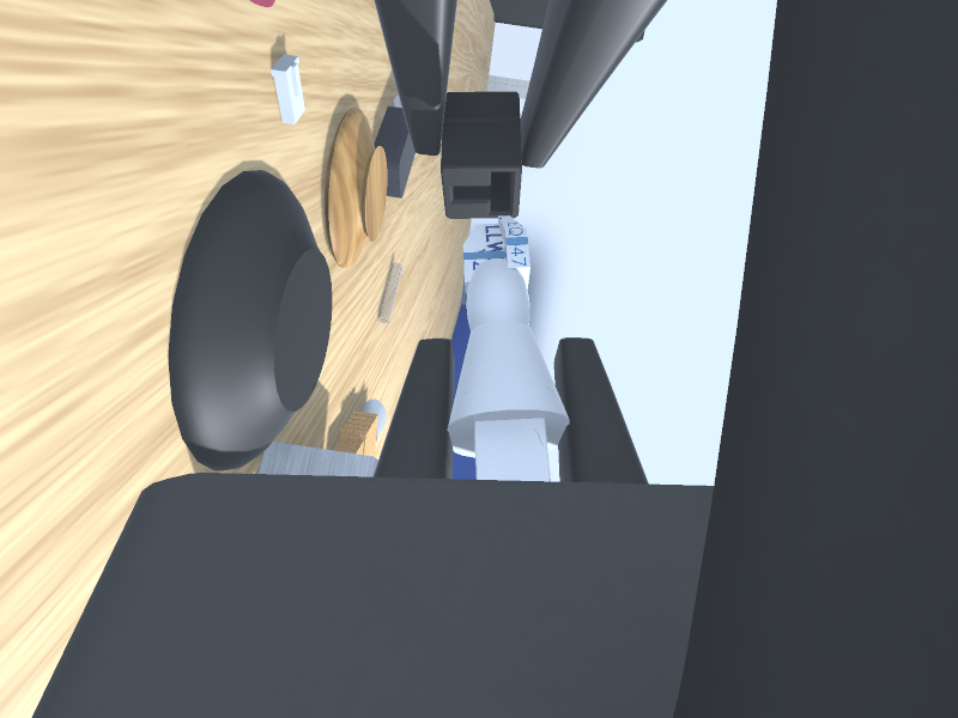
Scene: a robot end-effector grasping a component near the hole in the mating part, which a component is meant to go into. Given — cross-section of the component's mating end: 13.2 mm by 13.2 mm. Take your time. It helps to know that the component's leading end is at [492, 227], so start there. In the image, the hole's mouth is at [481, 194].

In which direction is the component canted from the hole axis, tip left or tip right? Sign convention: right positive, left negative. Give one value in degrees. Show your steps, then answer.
Tip at [492, 227]
50 mm back along its center line: [508, 450]
If it were straight, that would be at [494, 450]
The difference has a component of 13.5 px right
At about 5.48 px/mm, that's 13.5 / 5.48 = 2.5 mm
Its back end leans asin(2.5 / 50) = 3° that way, so its tip points left
=> -3
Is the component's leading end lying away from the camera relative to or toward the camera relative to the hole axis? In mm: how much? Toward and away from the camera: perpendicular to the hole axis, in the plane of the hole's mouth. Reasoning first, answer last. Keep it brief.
Tip at [492, 227], hole at [481, 194]
Gap along the axis ≈ 10.7 mm
Pushed straight in, it lands at [492, 188]
Its miss has a component of 6.1 px toward the camera
Scale that way ≈ 2.98 px/mm
Offset = 6.1 / 2.98 = 2.0 mm
=> Toward, 2.0 mm
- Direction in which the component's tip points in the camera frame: [-0.05, -0.91, 0.40]
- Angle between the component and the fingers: 3°
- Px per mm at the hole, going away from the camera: 2.9
